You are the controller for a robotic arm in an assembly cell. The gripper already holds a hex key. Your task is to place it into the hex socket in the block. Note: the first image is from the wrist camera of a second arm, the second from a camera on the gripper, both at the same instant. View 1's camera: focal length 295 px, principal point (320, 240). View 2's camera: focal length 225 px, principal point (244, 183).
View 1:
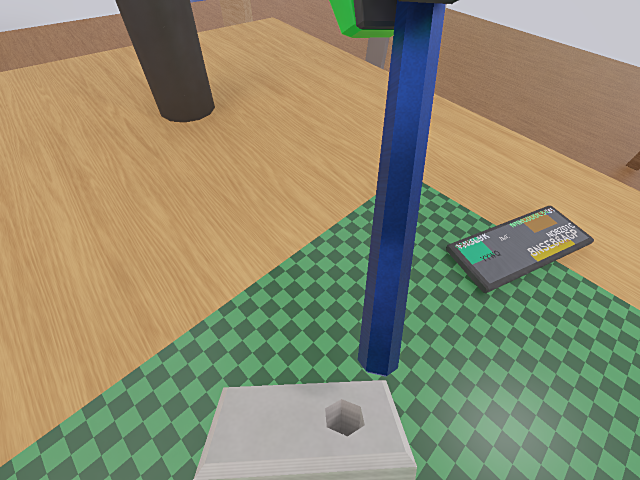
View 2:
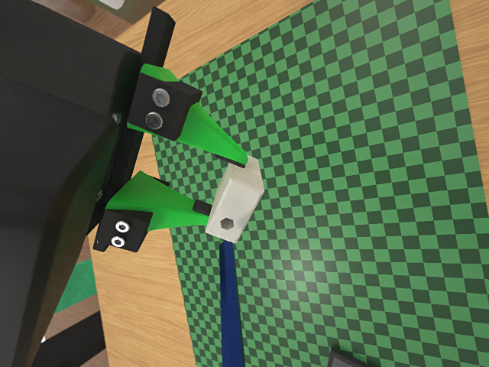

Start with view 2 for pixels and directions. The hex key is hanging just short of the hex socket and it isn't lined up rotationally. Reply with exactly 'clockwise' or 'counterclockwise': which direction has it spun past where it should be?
counterclockwise
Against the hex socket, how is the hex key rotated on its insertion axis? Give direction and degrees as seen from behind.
Anticlockwise 12°
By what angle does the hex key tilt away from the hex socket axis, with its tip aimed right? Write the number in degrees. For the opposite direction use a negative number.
-7
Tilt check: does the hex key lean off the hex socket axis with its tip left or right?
left
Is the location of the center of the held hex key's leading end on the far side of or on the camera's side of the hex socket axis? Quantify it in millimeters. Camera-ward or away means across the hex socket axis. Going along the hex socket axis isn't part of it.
5.6 mm to the far side
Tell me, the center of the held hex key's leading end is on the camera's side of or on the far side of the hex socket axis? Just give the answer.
far side
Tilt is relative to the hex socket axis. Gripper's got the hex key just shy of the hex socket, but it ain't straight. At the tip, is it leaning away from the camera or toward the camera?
Toward
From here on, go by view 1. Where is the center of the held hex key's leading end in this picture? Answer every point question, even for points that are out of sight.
(377, 366)
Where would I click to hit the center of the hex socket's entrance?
(344, 416)
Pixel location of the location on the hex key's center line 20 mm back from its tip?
(393, 233)
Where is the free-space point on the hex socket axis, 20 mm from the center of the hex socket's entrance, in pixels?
(348, 295)
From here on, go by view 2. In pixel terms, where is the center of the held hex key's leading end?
(226, 245)
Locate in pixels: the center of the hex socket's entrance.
(227, 224)
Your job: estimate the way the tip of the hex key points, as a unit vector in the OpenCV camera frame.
[-0.11, -0.52, 0.85]
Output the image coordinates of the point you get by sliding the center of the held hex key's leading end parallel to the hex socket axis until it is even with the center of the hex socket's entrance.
(227, 235)
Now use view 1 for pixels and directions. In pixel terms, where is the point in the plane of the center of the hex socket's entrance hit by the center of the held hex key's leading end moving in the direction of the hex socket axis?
(374, 401)
